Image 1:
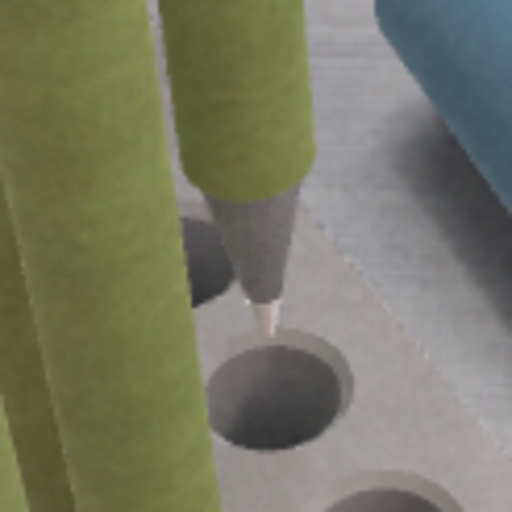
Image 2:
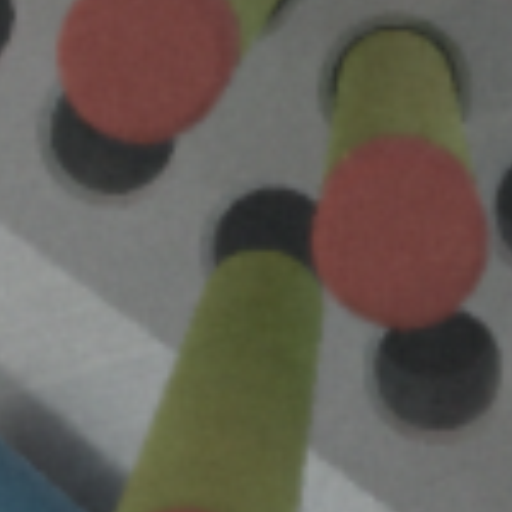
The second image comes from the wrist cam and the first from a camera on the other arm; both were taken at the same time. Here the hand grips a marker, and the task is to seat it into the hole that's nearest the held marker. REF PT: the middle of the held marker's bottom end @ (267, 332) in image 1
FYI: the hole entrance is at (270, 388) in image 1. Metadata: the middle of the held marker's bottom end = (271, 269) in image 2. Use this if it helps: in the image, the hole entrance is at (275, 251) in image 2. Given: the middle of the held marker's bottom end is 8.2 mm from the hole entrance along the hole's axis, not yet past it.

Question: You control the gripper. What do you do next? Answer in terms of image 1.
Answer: It's lined up and straight, so slide it straight in.
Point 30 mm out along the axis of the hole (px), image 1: (247, 185)
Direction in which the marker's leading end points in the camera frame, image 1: [0.05, 0.63, 0.78]
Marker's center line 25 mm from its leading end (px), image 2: (261, 311)
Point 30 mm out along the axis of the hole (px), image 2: (263, 298)
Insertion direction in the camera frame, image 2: [0.09, -0.09, 0.99]
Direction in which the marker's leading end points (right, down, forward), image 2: [0.09, -0.09, 0.99]
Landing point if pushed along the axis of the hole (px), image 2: (274, 257)
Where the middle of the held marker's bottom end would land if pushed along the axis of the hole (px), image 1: (273, 384)
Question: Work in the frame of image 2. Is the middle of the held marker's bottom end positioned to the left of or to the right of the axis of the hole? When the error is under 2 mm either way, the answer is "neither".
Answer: neither
